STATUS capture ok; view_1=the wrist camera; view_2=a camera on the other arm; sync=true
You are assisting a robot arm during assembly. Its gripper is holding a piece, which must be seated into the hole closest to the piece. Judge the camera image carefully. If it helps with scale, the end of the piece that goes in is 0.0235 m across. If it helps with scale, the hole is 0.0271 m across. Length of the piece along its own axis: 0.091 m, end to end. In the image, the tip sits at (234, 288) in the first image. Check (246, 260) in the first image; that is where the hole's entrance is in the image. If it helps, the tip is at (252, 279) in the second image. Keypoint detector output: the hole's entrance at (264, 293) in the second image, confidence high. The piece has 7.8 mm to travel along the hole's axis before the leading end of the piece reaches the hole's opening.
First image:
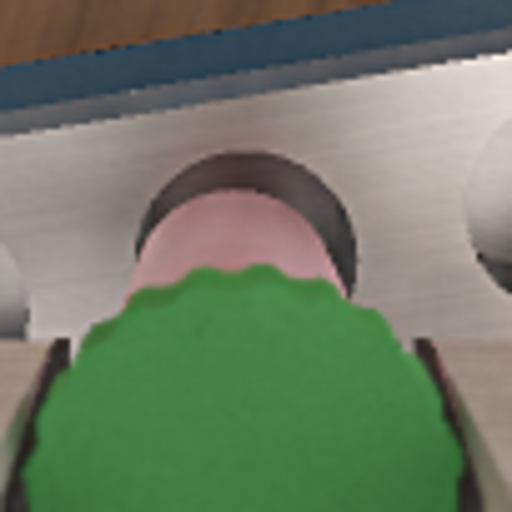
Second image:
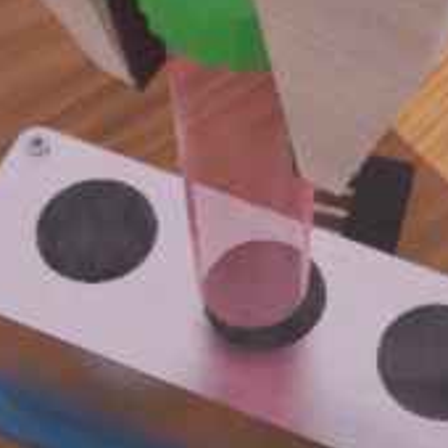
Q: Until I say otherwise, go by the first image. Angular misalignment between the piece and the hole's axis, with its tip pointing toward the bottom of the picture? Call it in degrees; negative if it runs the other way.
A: 0.8

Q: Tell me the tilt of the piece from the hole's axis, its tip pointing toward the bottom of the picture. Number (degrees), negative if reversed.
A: 0.8

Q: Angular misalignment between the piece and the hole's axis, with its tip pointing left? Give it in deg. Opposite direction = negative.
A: 0.4

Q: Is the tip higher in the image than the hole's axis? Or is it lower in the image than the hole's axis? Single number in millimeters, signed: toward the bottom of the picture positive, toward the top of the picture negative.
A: 2.1

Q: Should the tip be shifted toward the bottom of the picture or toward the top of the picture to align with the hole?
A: Up

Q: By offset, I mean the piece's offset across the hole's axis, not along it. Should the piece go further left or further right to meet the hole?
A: right
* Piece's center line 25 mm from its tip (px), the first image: (236, 325)
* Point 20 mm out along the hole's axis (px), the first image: (247, 288)
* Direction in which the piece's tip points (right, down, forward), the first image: [-0.01, -0.05, 1.00]
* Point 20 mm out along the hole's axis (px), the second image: (262, 245)
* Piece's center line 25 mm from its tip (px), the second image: (250, 213)
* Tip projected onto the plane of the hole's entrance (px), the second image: (253, 297)
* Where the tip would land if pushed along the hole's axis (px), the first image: (234, 277)
